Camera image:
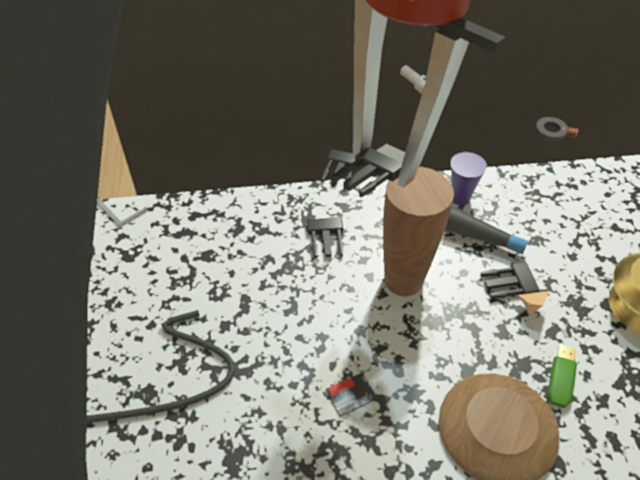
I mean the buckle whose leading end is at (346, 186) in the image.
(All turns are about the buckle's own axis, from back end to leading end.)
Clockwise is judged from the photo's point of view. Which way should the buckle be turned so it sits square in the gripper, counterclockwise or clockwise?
clockwise
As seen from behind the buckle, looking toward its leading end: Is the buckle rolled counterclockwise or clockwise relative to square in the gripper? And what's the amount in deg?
clockwise, 6°
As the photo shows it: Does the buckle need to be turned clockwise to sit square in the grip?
yes
